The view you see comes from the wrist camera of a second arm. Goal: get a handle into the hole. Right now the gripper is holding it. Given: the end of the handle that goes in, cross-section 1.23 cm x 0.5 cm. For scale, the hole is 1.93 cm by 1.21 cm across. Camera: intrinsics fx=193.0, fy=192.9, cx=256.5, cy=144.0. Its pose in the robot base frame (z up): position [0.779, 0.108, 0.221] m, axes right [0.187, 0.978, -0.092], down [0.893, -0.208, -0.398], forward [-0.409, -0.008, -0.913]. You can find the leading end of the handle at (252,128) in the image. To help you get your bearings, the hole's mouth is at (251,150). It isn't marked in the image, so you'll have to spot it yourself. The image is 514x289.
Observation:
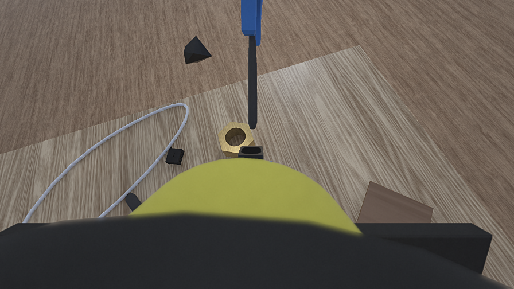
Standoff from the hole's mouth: 12 mm
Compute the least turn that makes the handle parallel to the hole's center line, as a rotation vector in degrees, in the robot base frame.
[2, 14, -2]
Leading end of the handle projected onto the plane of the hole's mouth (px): (252,146)
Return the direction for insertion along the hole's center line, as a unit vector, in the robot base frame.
[0.79, -0.21, -0.58]
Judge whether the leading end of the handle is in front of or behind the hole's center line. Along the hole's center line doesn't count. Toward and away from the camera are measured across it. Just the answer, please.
Behind
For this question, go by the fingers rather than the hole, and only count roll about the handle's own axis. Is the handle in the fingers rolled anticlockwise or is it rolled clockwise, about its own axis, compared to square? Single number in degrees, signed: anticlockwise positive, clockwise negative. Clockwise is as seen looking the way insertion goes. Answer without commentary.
16
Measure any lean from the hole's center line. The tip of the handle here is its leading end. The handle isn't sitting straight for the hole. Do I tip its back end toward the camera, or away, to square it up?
Toward
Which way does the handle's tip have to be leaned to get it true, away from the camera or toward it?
Away
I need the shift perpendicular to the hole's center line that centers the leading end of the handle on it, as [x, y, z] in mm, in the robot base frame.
[6.3, -1.1, 8.9]
